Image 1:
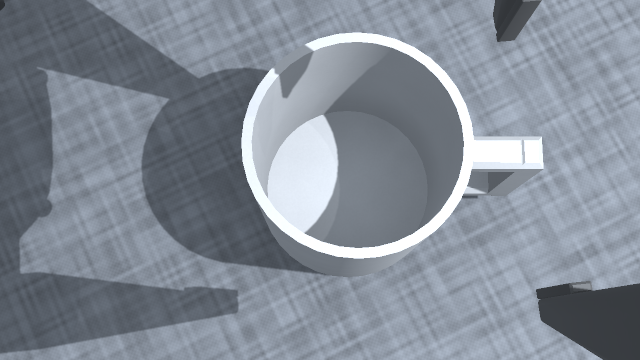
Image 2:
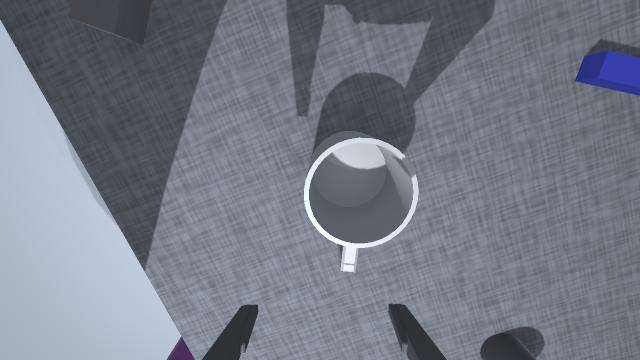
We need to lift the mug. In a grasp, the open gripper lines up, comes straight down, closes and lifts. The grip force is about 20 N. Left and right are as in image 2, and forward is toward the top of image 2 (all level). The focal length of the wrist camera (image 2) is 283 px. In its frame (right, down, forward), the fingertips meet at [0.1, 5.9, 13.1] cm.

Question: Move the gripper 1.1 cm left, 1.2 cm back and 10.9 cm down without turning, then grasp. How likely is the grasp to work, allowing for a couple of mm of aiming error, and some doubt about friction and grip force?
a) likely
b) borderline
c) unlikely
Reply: c
